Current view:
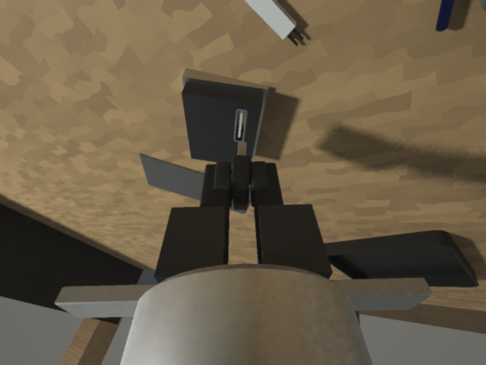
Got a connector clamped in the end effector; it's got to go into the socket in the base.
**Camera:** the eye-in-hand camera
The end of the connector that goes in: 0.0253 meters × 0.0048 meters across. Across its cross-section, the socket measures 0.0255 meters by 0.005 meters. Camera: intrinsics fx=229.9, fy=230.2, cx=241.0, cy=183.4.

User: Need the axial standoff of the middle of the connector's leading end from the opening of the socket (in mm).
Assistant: 20.4
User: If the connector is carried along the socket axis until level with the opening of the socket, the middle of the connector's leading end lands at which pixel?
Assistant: (246, 130)
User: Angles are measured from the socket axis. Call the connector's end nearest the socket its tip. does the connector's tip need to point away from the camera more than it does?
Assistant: yes
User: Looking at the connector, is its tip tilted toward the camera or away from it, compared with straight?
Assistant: toward
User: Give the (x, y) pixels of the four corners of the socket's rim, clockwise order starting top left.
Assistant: (237, 110), (245, 111), (242, 141), (235, 140)
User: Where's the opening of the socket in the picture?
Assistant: (240, 126)
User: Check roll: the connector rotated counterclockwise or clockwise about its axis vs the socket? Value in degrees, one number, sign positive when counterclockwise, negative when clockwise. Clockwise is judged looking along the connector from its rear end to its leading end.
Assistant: +5
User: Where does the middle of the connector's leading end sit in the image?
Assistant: (242, 153)
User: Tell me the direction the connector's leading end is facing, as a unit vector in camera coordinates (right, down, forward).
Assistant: [0.05, -0.91, 0.42]
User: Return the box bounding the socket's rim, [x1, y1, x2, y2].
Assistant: [235, 110, 245, 141]
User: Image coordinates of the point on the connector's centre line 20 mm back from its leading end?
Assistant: (241, 183)
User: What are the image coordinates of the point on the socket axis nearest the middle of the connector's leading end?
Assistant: (236, 150)
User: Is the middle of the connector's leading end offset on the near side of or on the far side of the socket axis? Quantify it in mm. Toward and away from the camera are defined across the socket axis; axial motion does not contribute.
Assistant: 2.3 mm to the far side
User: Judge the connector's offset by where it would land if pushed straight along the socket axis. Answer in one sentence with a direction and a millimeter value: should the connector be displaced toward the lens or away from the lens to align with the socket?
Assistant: It should be displaced 2.3 mm toward the lens.
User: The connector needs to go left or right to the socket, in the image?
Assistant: Left
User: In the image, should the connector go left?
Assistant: Yes
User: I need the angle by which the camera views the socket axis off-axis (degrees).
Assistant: 42
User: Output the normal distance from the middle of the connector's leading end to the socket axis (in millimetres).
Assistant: 4.8
